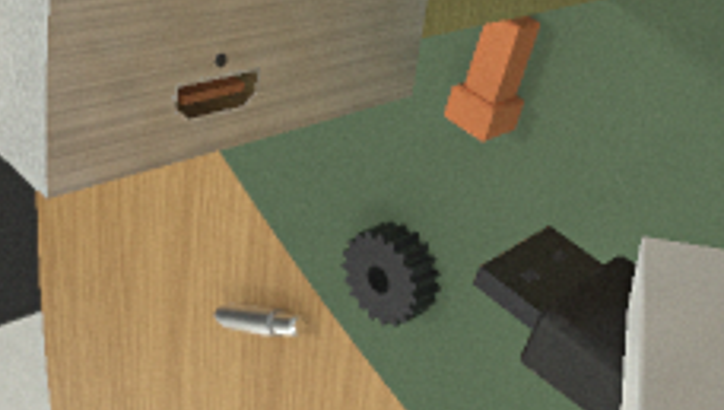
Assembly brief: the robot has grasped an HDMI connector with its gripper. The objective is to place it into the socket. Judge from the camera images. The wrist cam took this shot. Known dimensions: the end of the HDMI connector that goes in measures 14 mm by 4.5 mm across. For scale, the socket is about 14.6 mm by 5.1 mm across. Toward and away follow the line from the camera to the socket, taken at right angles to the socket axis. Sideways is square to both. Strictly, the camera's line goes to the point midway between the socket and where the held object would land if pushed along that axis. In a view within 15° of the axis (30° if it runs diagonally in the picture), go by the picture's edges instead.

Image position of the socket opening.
[217, 95]
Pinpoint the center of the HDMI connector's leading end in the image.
[508, 258]
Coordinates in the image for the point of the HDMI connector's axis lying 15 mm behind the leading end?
[614, 336]
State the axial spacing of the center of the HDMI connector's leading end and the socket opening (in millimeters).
51.1 mm
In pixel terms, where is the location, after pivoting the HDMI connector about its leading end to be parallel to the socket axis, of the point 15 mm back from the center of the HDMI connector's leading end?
[622, 314]
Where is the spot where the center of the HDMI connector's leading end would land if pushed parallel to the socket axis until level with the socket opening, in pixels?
[221, 98]
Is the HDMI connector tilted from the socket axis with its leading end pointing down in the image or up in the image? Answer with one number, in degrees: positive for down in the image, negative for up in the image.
-10
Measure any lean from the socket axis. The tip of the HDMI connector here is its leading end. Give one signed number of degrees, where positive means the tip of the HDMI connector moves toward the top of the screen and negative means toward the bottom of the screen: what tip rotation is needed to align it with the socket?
-10
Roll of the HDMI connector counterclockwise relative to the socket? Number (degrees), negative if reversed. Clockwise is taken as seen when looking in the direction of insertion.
1
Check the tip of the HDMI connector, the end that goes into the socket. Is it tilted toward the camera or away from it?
Toward the camera
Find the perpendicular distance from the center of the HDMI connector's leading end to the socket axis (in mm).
0.9 mm
